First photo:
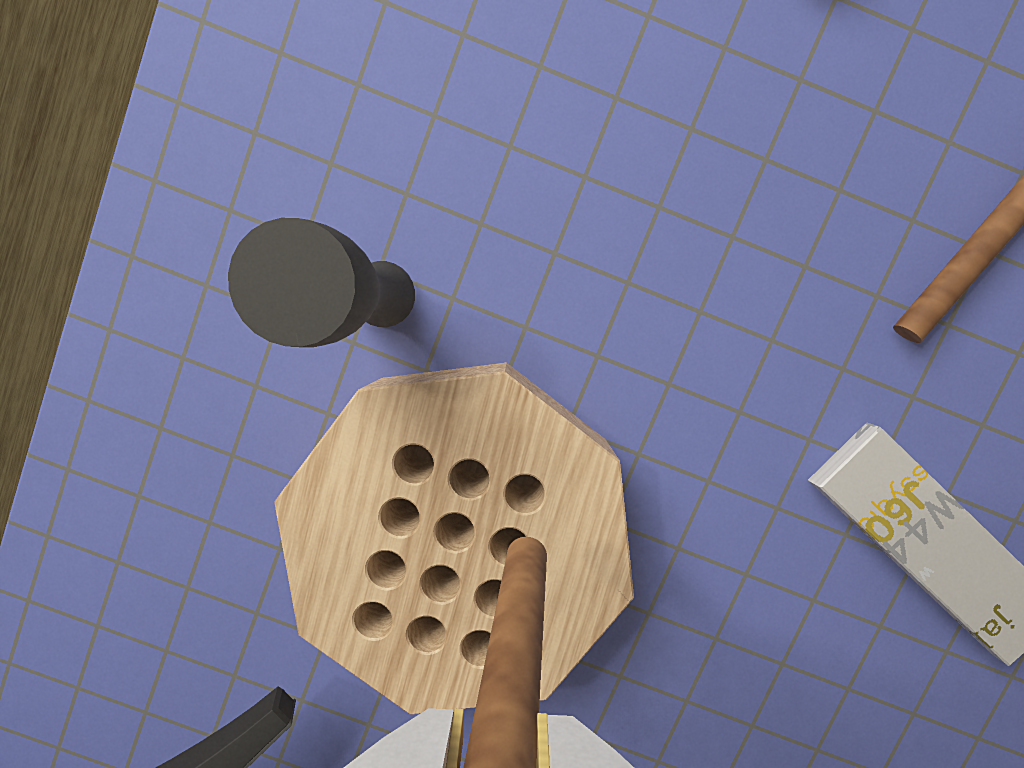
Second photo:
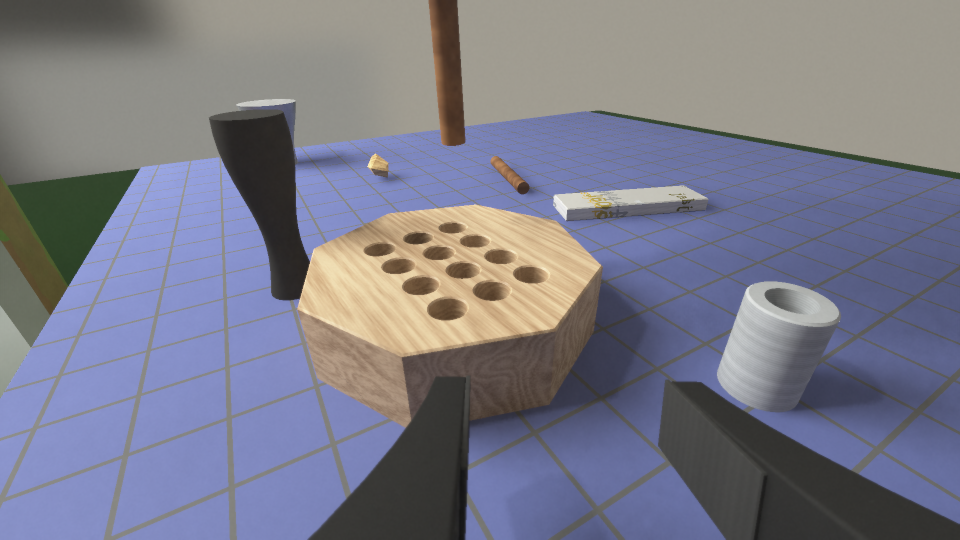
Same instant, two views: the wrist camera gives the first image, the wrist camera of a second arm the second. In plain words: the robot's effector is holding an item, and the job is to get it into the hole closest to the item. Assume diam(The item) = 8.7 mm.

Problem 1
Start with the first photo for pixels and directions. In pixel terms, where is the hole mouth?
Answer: [524, 494]

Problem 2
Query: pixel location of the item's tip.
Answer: [526, 555]

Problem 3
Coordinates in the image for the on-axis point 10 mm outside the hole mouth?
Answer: [525, 506]

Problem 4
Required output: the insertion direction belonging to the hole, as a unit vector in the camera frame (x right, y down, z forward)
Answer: [0.01, -0.13, 0.99]

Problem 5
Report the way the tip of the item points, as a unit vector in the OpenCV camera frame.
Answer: [0.08, -0.16, 0.98]

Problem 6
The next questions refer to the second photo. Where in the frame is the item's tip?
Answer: [453, 142]

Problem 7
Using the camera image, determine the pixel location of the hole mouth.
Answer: [453, 227]

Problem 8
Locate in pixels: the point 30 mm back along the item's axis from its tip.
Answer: [446, 48]

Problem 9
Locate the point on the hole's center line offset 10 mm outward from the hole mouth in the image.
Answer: [451, 203]

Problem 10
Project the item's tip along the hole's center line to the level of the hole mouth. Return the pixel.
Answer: [457, 228]

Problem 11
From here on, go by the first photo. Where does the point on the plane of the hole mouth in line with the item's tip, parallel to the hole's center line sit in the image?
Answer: [525, 503]

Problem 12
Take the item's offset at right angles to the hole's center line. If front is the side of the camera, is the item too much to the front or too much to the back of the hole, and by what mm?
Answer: Too much to the back, 2.6 mm.

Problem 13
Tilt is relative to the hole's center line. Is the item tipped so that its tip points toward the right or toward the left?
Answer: Its tip points toward the right.

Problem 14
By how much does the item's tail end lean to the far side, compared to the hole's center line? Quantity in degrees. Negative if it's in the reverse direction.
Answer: 2

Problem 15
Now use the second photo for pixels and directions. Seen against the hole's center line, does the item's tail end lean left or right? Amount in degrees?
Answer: left, 1 deg
